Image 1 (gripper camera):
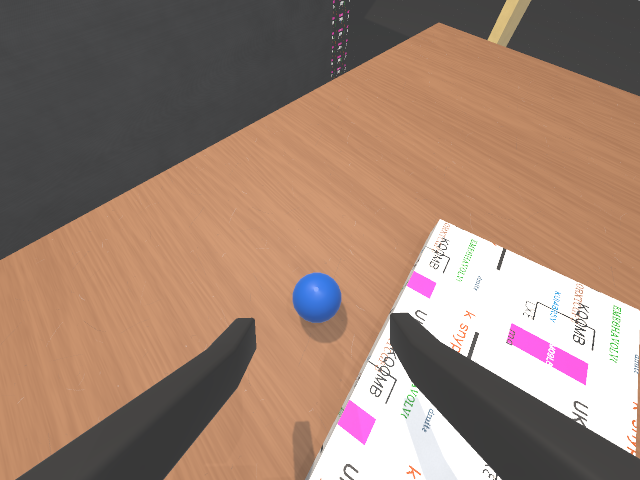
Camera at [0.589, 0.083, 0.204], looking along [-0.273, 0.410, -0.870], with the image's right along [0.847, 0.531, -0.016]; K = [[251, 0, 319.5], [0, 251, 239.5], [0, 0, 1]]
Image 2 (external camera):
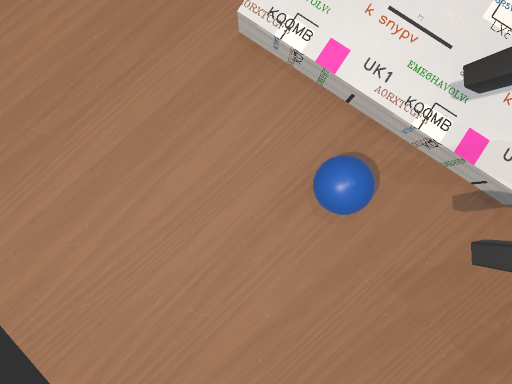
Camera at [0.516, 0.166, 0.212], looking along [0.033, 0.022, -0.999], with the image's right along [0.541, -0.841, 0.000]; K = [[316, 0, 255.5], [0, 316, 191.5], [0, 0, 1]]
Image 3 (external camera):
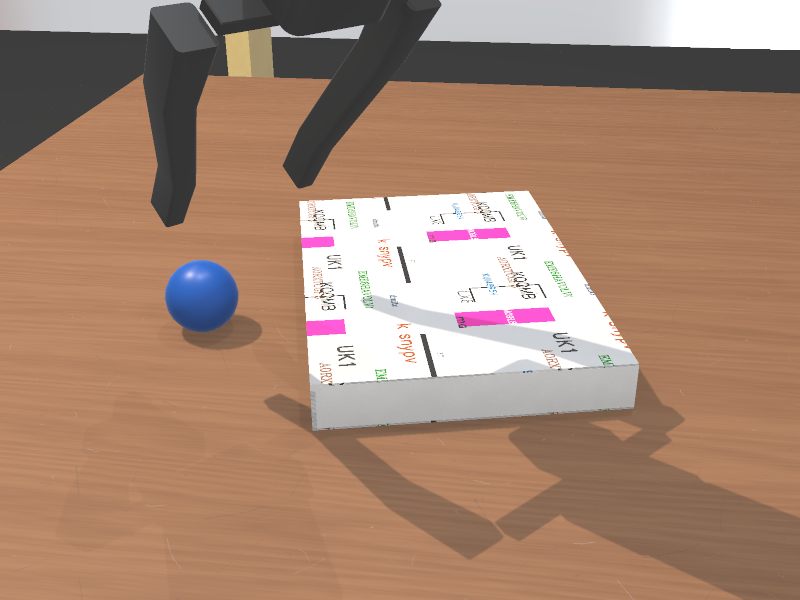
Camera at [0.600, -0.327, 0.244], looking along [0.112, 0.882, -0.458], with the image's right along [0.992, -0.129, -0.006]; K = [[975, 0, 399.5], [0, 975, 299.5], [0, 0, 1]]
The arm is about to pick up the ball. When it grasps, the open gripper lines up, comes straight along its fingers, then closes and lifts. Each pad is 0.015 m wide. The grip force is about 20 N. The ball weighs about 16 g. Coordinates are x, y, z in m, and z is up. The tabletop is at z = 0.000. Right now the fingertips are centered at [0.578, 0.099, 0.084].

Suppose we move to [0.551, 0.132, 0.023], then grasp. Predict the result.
It's held firmly, and lifts cleanly.
